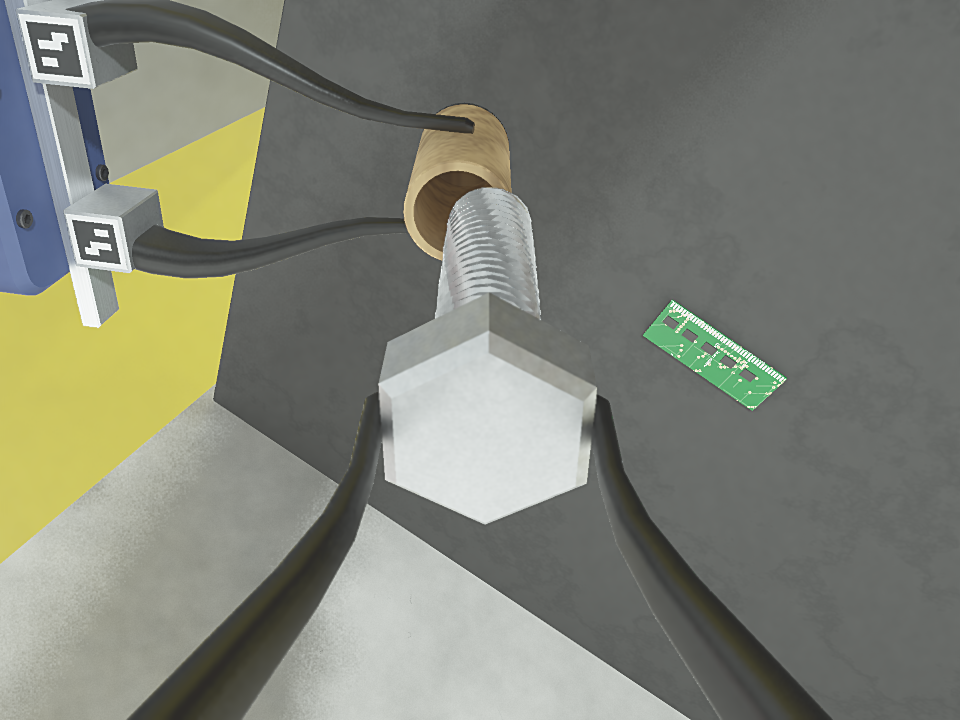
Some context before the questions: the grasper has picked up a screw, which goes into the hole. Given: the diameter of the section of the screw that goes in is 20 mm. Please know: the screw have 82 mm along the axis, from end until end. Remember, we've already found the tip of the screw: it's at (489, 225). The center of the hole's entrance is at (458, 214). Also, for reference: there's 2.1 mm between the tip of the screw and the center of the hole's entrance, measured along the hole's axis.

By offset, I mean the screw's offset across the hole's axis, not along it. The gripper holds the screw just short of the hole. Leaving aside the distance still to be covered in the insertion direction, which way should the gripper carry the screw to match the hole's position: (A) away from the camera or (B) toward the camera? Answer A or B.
B
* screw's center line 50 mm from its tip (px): (487, 333)
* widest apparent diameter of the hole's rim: 89 px
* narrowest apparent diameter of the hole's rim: 84 px
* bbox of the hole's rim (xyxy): [413, 171, 502, 254]
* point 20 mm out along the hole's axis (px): (454, 249)
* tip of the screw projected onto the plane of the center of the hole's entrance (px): (489, 222)
